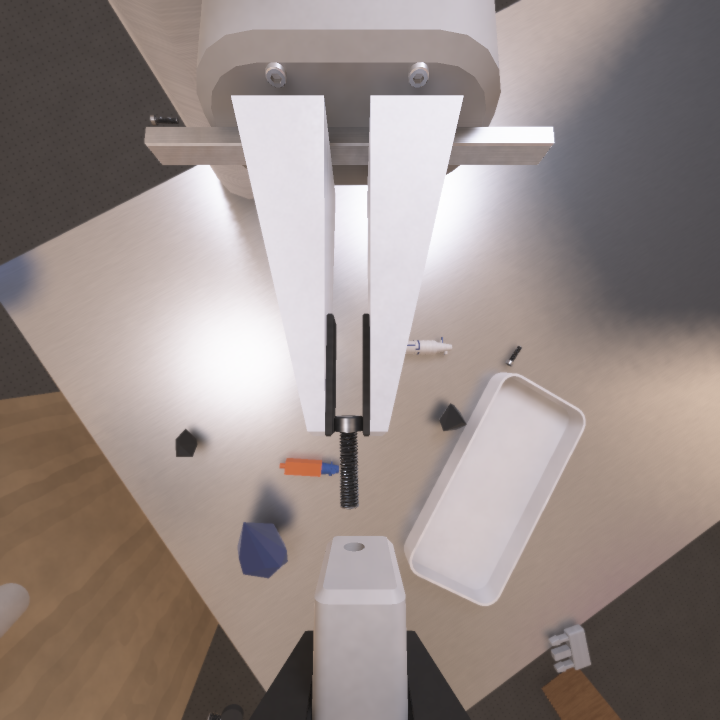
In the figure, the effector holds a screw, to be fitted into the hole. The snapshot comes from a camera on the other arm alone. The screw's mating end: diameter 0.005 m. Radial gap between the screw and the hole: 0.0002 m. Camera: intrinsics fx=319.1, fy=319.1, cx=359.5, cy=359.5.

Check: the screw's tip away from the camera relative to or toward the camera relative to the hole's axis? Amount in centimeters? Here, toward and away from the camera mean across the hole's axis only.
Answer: 0.33 cm toward

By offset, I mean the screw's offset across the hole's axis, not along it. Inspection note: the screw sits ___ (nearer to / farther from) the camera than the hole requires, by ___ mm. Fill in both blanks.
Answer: Nearer to, 3.3 mm
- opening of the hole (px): [354, 546]
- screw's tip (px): [349, 506]
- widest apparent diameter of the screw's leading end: 19 px
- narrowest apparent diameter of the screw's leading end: 6 px
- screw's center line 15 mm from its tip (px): [348, 445]
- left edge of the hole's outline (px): [343, 546]
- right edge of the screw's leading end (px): [359, 506]
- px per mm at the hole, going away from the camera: 1.6
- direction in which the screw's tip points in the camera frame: [0.02, 0.99, -0.13]
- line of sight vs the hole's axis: 69°
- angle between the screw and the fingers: 1°

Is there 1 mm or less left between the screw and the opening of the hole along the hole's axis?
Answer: no
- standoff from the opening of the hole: 1.07 cm
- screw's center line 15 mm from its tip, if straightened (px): [349, 445]
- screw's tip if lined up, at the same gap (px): [354, 502]
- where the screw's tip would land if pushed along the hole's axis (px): [349, 552]
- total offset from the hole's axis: 0.35 cm
